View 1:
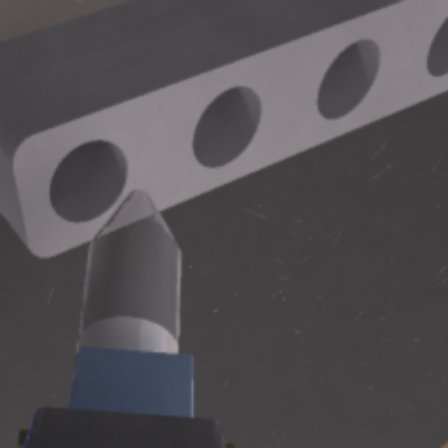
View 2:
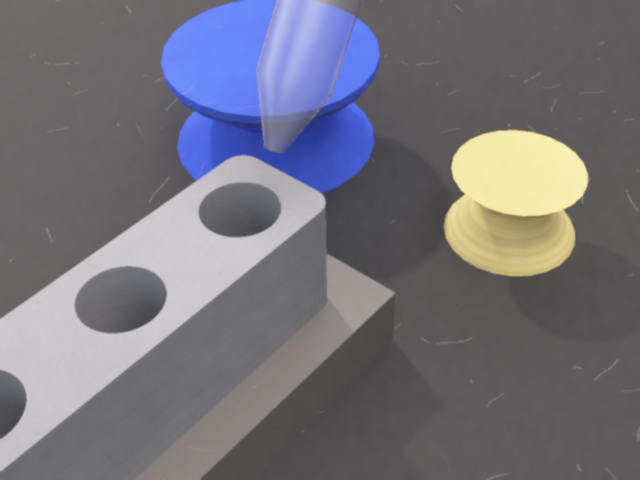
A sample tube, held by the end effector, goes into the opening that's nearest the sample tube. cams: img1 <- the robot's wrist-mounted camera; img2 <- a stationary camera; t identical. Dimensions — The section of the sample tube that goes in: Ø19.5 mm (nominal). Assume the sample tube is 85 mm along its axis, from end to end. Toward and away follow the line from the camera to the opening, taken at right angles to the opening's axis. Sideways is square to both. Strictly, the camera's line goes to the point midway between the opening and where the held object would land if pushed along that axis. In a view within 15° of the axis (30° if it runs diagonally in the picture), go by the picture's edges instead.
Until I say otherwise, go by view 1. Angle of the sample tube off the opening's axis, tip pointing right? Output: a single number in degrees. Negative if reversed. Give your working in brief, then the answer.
Tip at [139, 197]
30 mm back along its center line: [131, 301]
If it were straight, that would be at [215, 279]
The difference has a component of 76.6 px left
At about 4.96 px/mm, that's 76.6 / 4.96 = 15.4 mm
Its back end leans asin(15.4 / 30) = 31° that way, so its tip points right
Answer: 31
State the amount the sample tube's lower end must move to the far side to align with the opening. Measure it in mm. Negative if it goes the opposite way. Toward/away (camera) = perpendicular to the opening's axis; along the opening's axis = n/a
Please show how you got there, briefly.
View 1: tip at [139, 197], opening at [89, 183]
View 2: tip at [273, 149], opening at [239, 209]
Let g be the gap along the axis, d the offset away from view 1's camera, and s the offset to the right in view 1
s ≈ 6.3 mm
In view 1 it looks 9.7 mm out along the axis: 0.69 g + 0.72 d - 0.02 s = 9.7
In view 2 it looks 9.9 mm across the axis (right is positive): -0.96 d - 0.28 s = 9.9
Solving: g = 26.9 mm, d = -12.2 mm
Answer: 12.2
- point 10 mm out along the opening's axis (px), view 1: [108, 204]
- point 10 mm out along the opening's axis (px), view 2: [237, 181]
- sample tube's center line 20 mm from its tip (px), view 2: [297, 72]
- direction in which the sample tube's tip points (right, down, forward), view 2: [-0.30, 0.92, 0.23]
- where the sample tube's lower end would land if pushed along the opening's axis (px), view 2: [278, 228]
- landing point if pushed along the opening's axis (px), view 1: [81, 135]
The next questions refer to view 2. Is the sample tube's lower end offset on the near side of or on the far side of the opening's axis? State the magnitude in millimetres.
9.2 mm to the near side
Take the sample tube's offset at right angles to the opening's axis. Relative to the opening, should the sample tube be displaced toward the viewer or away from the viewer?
Away from the viewer
